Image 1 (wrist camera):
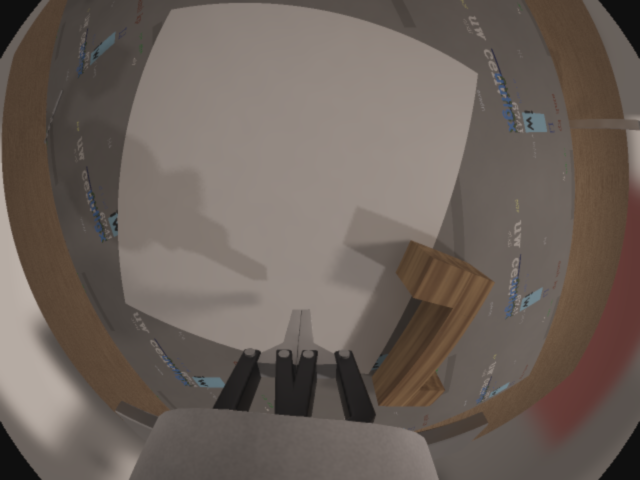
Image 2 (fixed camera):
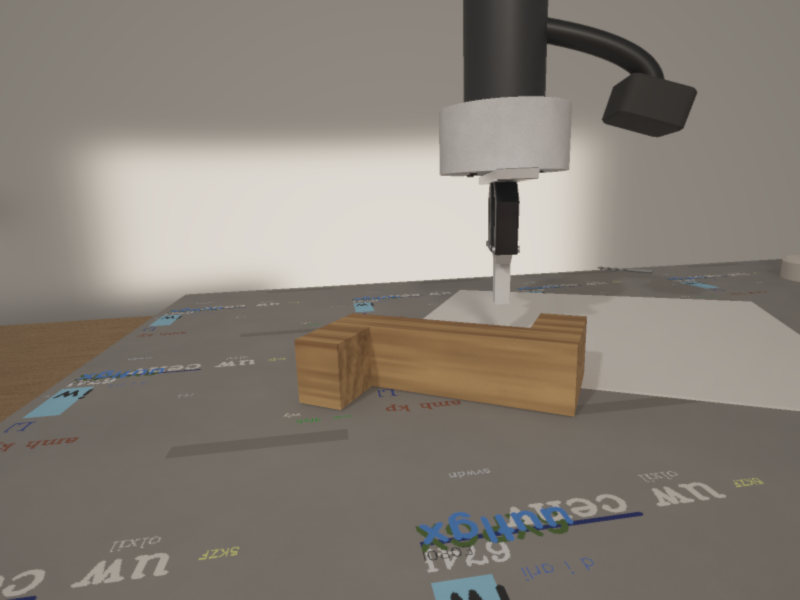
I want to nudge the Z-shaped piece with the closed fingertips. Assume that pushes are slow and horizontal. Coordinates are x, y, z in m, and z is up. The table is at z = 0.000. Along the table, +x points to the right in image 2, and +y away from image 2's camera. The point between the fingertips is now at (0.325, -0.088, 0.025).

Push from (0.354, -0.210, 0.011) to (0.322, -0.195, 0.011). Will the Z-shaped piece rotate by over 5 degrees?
No.
